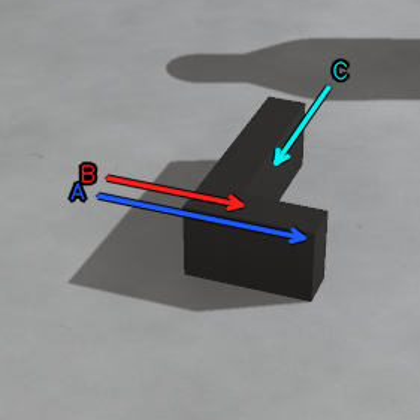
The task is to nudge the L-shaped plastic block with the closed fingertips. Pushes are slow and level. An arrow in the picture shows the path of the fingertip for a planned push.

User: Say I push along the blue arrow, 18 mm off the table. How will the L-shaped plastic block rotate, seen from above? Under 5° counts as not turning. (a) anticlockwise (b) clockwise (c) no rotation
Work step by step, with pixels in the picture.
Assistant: The push goes from [99, 196] to [303, 238].
In the picture, it goes mostly right.
The center of mass is at [255, 199]. Projected to the push's height, it's at [255, 192].
The push's line passes below the center of mass.
Pushing right, below the center of mass, turns it counterclockwise.
Answer: a
